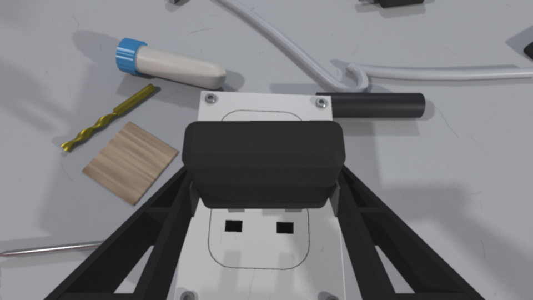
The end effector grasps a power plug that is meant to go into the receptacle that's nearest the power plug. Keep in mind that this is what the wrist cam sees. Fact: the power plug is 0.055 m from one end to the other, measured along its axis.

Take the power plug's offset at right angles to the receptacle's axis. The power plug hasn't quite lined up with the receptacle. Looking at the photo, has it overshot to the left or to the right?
It has overshot to the right.
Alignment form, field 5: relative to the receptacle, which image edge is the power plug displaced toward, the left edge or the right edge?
Right edge
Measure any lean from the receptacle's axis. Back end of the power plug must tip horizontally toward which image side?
Right
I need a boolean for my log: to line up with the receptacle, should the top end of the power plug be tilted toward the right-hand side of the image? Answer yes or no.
yes
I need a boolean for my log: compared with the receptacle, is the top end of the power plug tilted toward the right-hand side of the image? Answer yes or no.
no
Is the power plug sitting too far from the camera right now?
Yes
